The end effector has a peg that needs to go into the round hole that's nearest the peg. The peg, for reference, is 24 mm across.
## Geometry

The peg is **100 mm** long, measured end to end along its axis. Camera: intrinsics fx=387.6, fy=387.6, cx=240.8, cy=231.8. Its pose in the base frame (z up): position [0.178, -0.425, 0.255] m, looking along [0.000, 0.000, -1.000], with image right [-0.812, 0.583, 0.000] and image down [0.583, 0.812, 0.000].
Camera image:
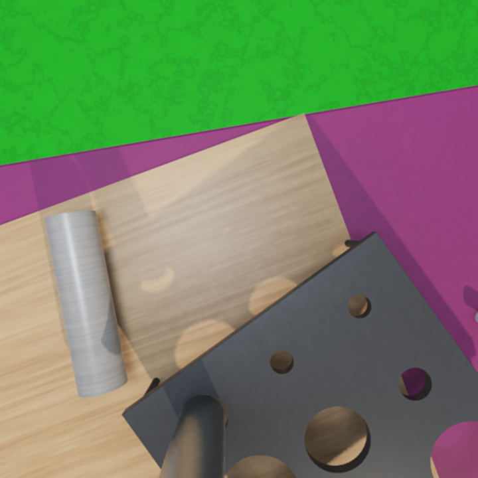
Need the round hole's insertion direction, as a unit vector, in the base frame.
[0.00, 0.00, -1.00]
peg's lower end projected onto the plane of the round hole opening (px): [202, 416]

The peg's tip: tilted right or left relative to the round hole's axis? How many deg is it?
left, 1 degree
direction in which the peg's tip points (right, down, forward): [-0.04, 0.11, 0.99]
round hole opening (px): [204, 418]

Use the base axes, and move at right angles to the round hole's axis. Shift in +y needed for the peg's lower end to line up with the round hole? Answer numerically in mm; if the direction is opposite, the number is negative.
+1.3
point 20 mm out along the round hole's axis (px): [200, 438]

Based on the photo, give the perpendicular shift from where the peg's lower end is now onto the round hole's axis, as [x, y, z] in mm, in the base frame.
[-0.3, 1.3, 0.0]

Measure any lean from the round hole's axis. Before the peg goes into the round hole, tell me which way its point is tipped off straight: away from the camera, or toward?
Away

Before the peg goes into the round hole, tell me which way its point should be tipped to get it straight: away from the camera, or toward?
Toward
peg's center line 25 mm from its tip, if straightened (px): [196, 443]
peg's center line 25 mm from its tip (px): [199, 437]
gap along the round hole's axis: 1.3 mm
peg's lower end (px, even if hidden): [202, 417]
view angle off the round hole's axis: 26 degrees
